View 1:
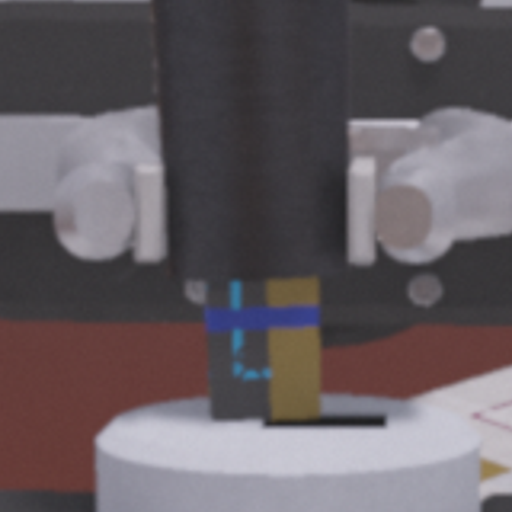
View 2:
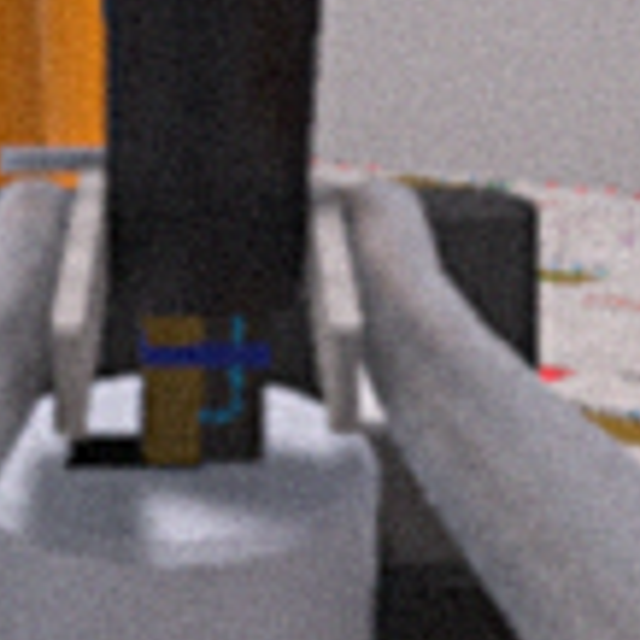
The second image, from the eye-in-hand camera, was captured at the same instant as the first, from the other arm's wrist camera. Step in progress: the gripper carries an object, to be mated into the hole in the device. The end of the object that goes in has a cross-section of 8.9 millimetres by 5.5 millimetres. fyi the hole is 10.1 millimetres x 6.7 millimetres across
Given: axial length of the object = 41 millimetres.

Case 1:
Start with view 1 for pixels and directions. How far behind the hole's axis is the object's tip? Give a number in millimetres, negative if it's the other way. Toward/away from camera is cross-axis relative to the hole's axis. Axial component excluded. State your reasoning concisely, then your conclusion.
View 1: tip at (264, 413), hole at (325, 421)
View 2: tip at (201, 450), hole at (134, 450)
Let g be the gap along the axis, d the offset away from view 1's camera, and s the offset to the right in view 1
s ≈ -5.0 mm
In view 1 it looks 0.7 mm out along the axis: 0.99 g + 0.17 d = 0.7
In view 2 it looks -0.1 mm out along the axis: 0.9 g - 0.43 d = -0.1
Solving: g = 0.5 mm, d = 1.3 mm
Final answer: 1.3
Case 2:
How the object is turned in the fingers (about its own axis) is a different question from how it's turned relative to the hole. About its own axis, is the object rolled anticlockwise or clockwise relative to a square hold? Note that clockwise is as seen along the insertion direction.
Anticlockwise
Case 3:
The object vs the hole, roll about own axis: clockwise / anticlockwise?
Anticlockwise
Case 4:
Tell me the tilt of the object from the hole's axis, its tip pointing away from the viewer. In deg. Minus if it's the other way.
4
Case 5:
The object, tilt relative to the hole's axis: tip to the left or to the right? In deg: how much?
Right, 2°
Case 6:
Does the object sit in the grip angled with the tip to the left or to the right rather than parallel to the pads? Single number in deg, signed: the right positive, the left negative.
2
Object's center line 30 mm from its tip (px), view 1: (252, 44)
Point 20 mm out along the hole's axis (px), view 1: (327, 176)
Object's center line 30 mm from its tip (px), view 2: (211, 55)
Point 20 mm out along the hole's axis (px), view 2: (129, 199)
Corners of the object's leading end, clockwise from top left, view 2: (141, 439), (251, 437), (261, 462), (148, 464)
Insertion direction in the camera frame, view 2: [0.00, 0.95, 0.32]
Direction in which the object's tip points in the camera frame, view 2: [-0.02, 0.97, 0.25]
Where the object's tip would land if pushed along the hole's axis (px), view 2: (201, 456)
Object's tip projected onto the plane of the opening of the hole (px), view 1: (264, 418)
